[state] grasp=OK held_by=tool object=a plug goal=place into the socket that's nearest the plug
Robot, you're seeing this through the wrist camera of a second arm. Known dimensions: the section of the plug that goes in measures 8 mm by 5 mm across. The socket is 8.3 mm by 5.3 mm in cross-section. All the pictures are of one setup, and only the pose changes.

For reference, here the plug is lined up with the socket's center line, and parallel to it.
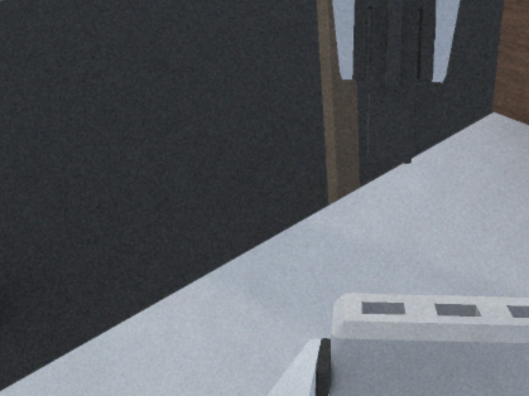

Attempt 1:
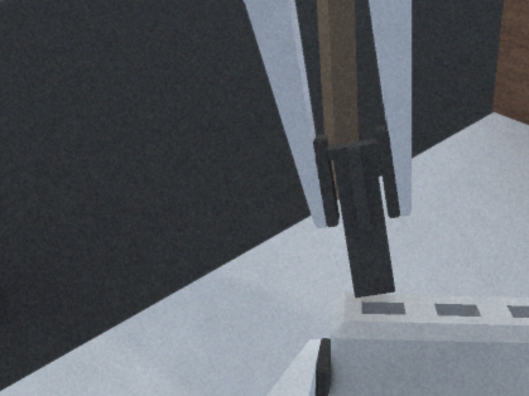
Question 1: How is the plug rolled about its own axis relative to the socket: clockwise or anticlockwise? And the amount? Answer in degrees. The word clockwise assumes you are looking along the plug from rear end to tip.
2° anticlockwise
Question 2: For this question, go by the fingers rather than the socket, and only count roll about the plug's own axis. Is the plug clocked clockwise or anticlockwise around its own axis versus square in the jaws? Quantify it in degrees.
2° anticlockwise
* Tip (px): (374, 290)
